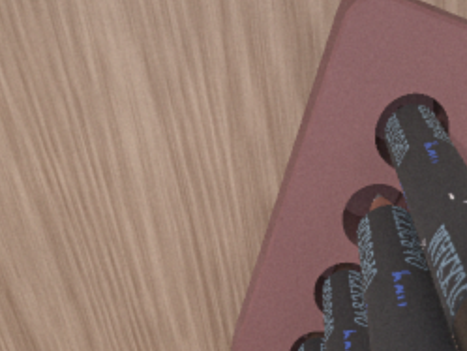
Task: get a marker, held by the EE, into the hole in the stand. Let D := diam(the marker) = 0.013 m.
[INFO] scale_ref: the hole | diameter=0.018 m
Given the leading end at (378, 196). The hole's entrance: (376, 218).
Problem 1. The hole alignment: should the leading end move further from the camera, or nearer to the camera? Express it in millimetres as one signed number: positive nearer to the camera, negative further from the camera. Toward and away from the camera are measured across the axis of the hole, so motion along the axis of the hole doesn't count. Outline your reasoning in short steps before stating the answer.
Leading end at (378, 196), hole at (376, 218)
Gap along the axis ≈ 6.4 mm
Pushed straight in, it lands at (376, 188)
Its miss has a component of 29.3 px nearer to the camera
Scale that way ≈ 3.82 px/mm
Offset = 29.3 / 3.82 = 7.7 mm
Final answer: -7.7
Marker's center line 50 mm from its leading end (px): (398, 284)
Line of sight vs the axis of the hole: 21°
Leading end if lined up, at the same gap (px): (378, 227)
